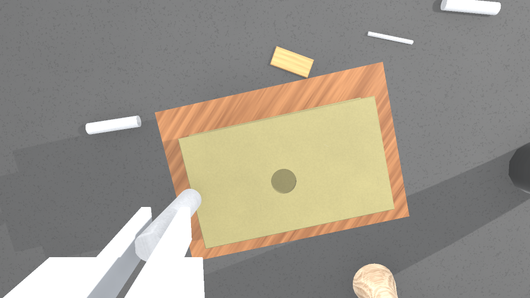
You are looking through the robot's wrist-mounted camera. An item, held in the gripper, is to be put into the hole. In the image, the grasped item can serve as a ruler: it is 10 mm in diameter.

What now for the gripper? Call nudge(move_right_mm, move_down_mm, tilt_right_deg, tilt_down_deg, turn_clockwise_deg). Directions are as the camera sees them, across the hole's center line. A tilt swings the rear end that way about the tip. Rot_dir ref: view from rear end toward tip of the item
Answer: nudge(42.2, -7.9, 4, -4, 0)
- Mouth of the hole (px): [283, 181]
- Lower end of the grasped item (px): [190, 199]
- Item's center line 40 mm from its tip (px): [155, 240]
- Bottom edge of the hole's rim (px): [283, 193]
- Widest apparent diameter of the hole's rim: 25 px
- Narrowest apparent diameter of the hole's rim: 25 px
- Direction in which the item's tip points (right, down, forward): [0.07, -0.19, 0.98]
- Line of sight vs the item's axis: 26°
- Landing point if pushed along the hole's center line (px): [191, 198]
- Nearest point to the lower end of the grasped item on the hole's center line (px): [284, 182]
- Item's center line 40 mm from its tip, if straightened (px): [163, 232]
